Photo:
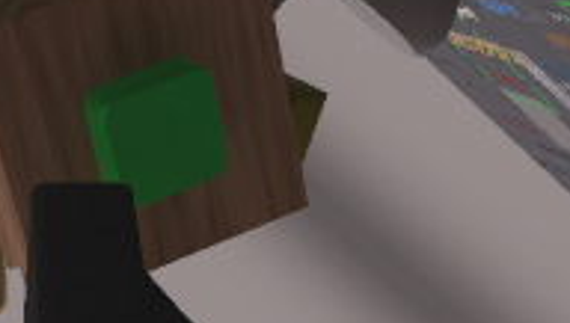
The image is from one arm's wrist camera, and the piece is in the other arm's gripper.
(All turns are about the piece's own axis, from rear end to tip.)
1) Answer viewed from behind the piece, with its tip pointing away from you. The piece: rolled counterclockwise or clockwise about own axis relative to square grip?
Clockwise
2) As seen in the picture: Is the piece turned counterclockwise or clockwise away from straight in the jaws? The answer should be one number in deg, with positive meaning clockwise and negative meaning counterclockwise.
-31.6
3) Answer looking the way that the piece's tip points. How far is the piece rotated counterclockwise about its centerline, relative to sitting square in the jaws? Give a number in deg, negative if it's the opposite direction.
-31.6
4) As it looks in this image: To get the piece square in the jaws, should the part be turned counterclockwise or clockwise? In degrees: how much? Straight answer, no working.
Clockwise, 31.6°
